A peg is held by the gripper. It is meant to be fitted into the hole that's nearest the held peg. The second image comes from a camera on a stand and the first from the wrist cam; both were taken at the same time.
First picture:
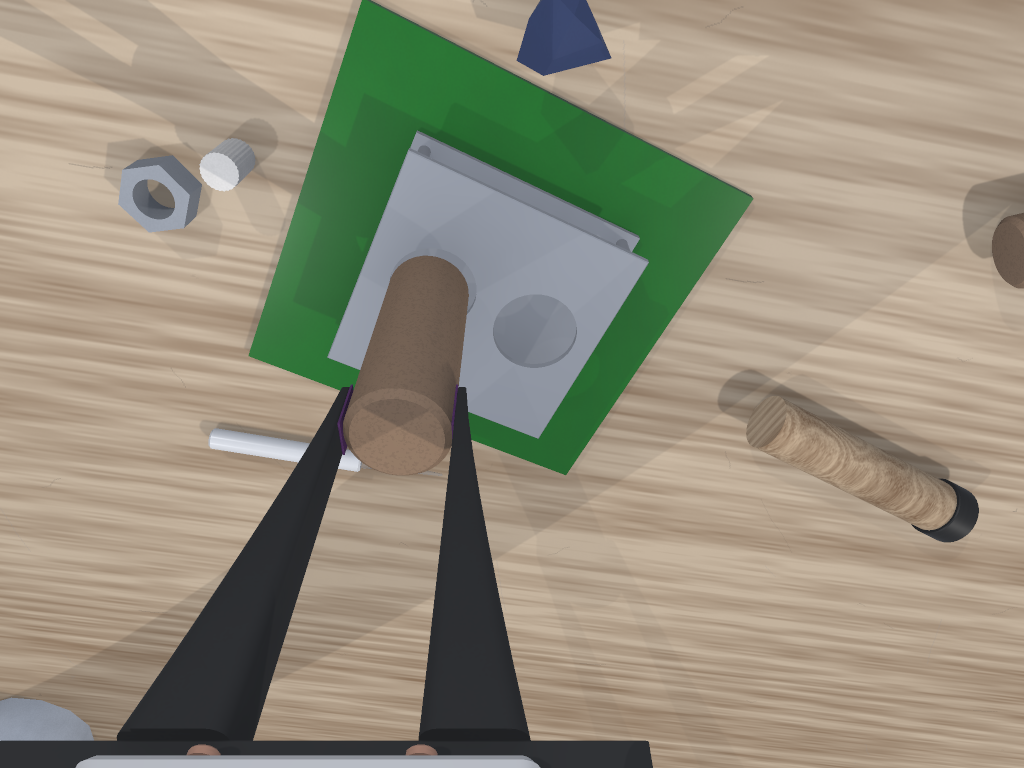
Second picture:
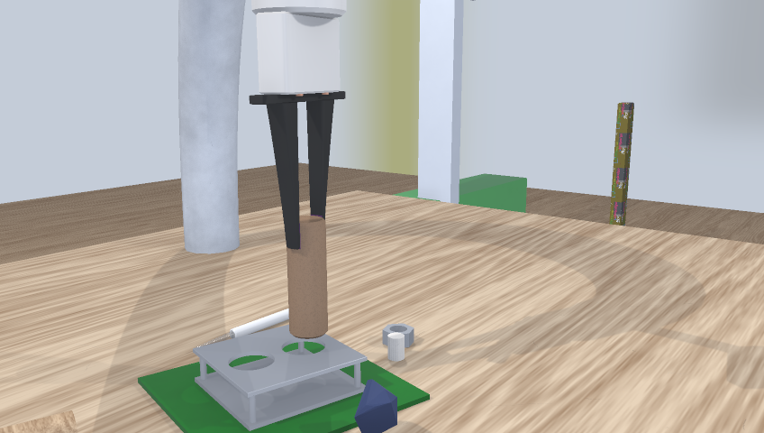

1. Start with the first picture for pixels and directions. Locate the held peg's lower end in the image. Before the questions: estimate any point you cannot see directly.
[429, 290]
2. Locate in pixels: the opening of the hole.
[433, 289]
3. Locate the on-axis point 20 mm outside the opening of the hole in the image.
[427, 312]
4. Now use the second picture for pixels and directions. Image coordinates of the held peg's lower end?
[308, 332]
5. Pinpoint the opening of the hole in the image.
[303, 346]
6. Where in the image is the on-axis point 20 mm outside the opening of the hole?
[302, 322]
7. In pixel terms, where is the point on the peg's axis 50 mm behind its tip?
[307, 270]
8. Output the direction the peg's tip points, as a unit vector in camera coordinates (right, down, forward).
[0.00, 0.98, 0.21]
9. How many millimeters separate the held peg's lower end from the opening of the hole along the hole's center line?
12 mm
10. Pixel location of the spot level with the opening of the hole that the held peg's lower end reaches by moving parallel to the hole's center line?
[309, 347]
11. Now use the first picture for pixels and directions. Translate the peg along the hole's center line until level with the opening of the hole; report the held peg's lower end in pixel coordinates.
[432, 276]
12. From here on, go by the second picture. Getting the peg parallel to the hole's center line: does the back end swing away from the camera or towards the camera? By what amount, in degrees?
0 degrees
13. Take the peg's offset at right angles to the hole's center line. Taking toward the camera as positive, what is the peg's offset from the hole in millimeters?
3 mm
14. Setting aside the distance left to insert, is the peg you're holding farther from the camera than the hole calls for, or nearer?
Nearer
